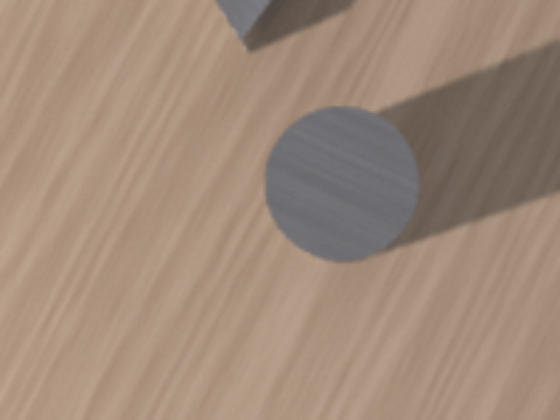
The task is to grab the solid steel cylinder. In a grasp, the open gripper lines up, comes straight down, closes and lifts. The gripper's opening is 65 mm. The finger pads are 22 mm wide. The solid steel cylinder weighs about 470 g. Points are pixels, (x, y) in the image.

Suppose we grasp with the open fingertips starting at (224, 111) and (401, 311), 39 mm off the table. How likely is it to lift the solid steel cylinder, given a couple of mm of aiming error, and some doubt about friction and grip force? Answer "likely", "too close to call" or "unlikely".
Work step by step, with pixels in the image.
Way in: clear.
The fingers overlap it by 21 mm from their tips.
Width at the pads: 34 mm
Once gripped, the pads press on it about 10° from head-on.
Weight: about 470 g
Center of mass: (342, 189), 9 mm horizontally from the middle of where it's gripped
The pads can hold that.
Answer: likely
